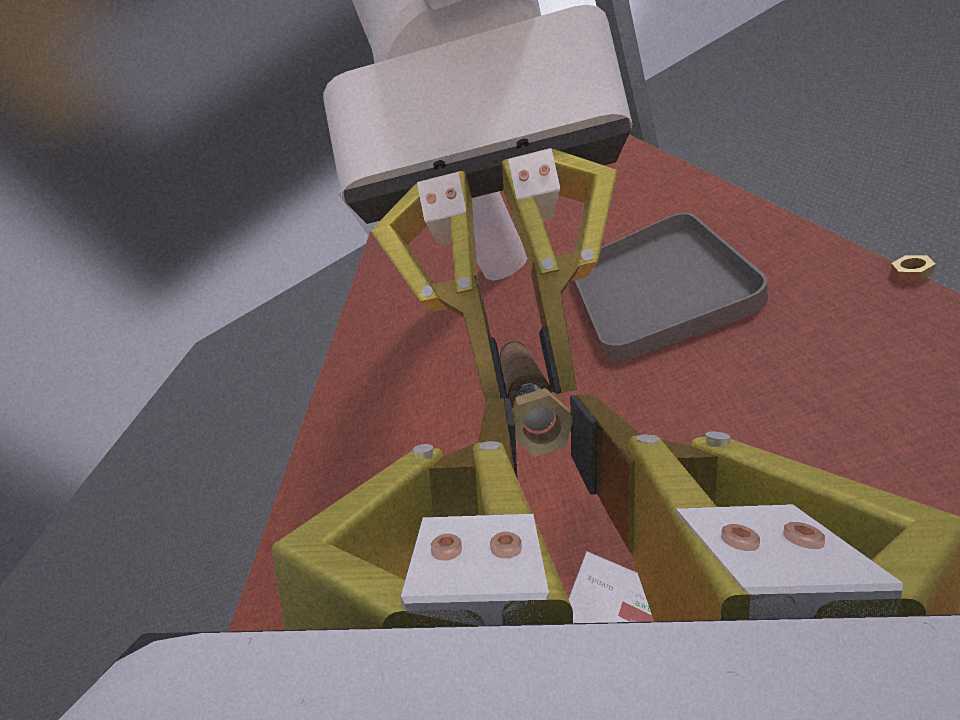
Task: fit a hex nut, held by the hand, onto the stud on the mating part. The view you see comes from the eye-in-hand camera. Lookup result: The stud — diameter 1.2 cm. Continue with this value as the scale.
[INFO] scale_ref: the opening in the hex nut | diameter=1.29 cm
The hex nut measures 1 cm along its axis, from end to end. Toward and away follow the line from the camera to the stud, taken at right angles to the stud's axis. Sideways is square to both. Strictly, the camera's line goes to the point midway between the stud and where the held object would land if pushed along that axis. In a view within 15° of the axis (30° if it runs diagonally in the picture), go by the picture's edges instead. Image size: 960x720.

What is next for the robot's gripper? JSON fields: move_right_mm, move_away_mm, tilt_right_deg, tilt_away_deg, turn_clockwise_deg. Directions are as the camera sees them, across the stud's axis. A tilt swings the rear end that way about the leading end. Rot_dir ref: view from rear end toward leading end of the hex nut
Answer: {"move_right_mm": 0.0, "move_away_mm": 0.0, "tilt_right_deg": 0, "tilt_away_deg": 0, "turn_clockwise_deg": 0}
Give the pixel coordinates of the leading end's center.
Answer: (538, 416)
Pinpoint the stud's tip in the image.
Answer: (538, 416)
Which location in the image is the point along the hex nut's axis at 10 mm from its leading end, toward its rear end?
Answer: (541, 426)
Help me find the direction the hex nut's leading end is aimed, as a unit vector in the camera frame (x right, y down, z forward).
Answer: [0.03, -0.18, 0.98]
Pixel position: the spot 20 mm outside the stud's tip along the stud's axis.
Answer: (545, 436)
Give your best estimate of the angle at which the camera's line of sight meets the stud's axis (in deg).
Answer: 20
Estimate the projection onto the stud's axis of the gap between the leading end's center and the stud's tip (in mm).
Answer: 0
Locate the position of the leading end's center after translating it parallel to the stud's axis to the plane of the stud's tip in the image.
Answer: (538, 416)
